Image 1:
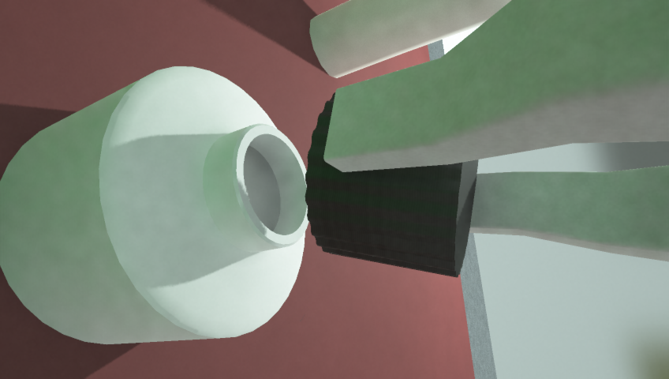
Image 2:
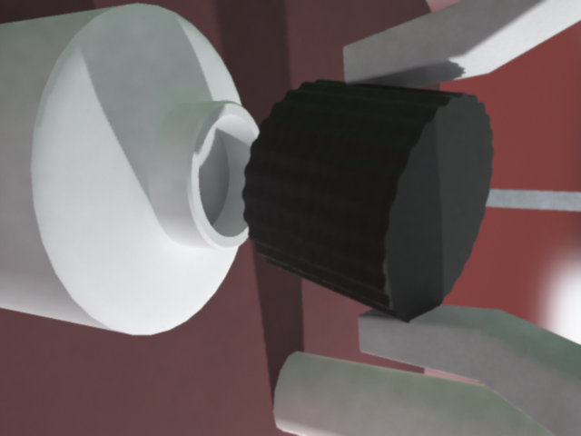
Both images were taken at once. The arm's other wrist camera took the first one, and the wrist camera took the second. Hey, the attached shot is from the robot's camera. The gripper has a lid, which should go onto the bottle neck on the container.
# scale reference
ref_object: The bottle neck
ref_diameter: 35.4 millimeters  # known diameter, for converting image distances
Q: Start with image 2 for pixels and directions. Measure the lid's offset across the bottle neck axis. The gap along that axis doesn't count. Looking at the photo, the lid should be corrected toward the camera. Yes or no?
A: No

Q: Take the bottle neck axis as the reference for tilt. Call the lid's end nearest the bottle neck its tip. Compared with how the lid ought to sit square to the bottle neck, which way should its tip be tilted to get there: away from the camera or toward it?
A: Toward it

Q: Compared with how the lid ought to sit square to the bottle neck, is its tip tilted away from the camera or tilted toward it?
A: Away from the camera

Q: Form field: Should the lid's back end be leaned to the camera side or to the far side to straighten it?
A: The back end should be leaned 16.0° to the far side.

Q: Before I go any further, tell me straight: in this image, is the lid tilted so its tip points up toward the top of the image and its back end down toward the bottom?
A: Yes

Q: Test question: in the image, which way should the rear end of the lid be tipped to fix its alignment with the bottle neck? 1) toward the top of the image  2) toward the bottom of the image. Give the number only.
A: 1
